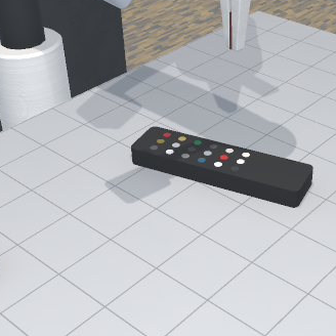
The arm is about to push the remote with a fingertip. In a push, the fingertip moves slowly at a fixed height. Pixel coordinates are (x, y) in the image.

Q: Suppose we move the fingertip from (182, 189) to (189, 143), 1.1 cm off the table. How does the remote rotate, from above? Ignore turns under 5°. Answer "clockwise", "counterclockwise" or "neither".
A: clockwise
